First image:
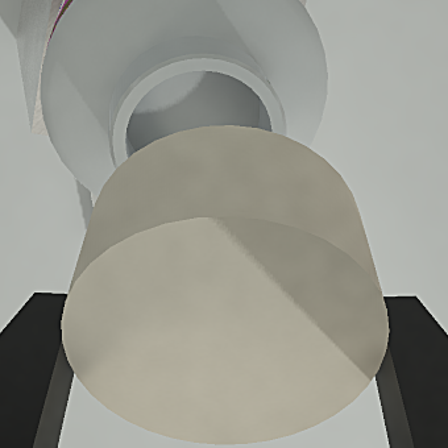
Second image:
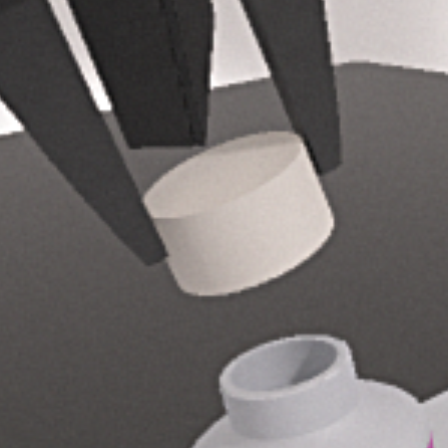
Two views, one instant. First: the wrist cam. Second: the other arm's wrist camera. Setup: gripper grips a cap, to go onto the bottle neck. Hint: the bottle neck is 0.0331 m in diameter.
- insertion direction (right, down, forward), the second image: [0.21, 0.85, 0.48]
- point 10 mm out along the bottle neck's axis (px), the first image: [206, 165]
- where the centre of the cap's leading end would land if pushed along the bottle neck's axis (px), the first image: [199, 150]
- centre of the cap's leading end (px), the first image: [225, 246]
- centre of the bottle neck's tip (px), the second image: [283, 364]
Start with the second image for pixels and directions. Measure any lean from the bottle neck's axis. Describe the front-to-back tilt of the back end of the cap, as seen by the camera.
Leaning toward the camera
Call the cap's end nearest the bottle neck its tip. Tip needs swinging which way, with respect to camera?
Toward the camera.
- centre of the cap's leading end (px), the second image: [254, 248]
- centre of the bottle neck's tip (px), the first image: [199, 140]
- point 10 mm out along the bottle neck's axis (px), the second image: [273, 327]
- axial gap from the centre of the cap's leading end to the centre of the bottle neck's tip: 31 mm
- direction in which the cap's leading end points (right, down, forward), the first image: [0.00, -0.46, 0.89]
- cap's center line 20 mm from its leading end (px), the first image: [224, 346]
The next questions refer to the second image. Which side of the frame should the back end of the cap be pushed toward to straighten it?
Right
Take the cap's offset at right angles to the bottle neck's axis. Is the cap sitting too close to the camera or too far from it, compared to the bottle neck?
Too close
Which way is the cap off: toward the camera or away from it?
Toward the camera, 2 mm.
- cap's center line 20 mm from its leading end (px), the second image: [222, 175]
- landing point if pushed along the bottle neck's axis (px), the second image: [286, 367]
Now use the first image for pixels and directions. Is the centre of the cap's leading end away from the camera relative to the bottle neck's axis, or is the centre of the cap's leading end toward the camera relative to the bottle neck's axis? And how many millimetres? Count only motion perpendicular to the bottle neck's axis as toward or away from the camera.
away, 2 mm
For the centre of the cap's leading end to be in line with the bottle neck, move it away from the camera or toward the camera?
toward
